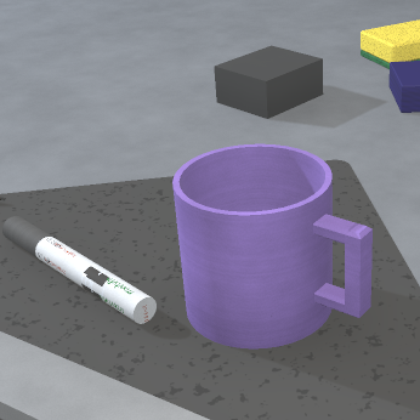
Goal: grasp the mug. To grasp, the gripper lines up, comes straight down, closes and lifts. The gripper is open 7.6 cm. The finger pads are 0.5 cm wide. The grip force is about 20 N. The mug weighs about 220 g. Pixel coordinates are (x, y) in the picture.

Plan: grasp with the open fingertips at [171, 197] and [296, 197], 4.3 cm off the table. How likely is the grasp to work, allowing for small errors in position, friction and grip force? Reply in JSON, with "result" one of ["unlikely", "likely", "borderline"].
{"result": "unlikely"}
